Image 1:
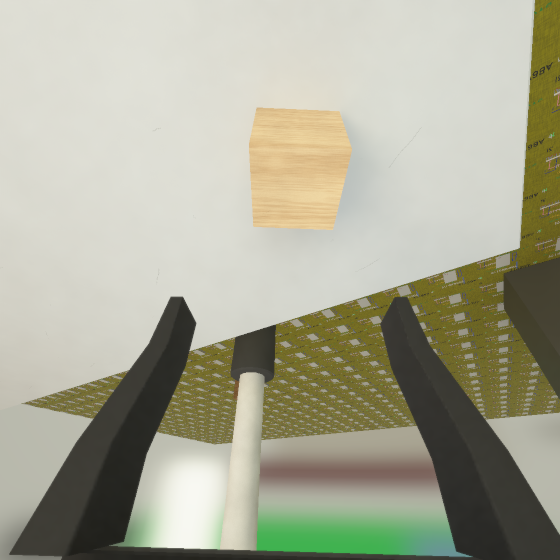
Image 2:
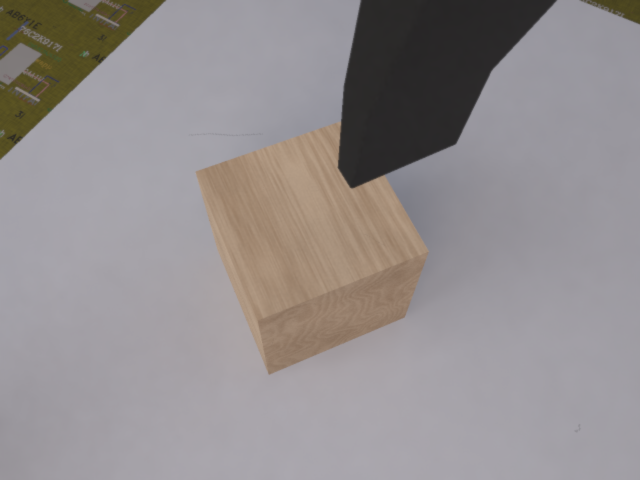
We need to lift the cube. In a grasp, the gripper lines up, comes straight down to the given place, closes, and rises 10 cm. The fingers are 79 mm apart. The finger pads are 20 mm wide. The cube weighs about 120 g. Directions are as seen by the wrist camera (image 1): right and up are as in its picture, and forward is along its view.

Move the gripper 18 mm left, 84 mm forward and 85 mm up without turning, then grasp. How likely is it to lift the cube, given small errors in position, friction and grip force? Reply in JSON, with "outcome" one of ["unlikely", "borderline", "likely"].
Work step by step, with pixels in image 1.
Open fingertips: [205, 180] and [314, 179]
Their height above the table: 36 mm
Way in: a finger hits the cube at [319, 183].
Answer: {"outcome": "unlikely"}
